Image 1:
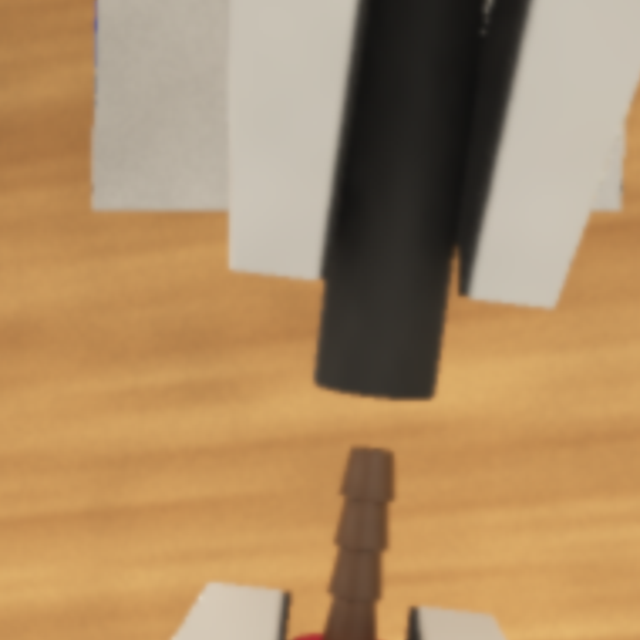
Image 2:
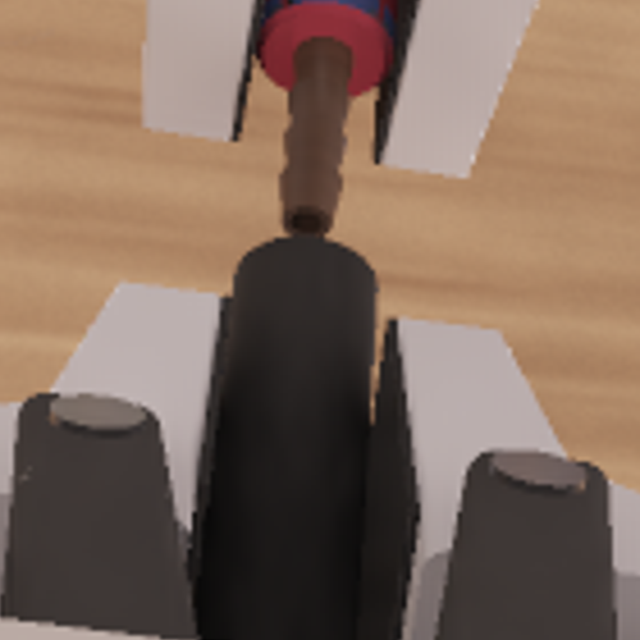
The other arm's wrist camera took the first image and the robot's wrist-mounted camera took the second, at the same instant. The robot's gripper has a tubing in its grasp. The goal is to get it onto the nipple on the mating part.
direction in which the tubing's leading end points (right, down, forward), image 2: [0.09, -0.73, 0.67]
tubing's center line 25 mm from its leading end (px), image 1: (415, 58)
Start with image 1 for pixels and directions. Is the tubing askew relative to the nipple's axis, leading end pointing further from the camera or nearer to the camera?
further
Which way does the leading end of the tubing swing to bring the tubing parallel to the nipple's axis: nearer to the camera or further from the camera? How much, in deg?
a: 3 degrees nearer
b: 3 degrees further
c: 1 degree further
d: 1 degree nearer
a
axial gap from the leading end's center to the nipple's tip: 0.0044 m
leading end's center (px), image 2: (306, 282)
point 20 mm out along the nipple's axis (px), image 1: (404, 187)
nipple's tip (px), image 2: (306, 223)
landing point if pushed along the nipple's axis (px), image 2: (311, 233)
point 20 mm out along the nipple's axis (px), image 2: (282, 466)
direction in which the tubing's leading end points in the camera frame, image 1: [-0.11, 0.97, 0.22]
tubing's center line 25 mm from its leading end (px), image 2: (276, 594)
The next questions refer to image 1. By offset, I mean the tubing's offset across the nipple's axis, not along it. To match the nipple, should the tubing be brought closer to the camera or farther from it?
Closer
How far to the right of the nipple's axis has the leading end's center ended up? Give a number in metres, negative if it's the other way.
-0.0005
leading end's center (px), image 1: (373, 391)
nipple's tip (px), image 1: (372, 449)
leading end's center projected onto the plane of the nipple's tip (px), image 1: (366, 447)
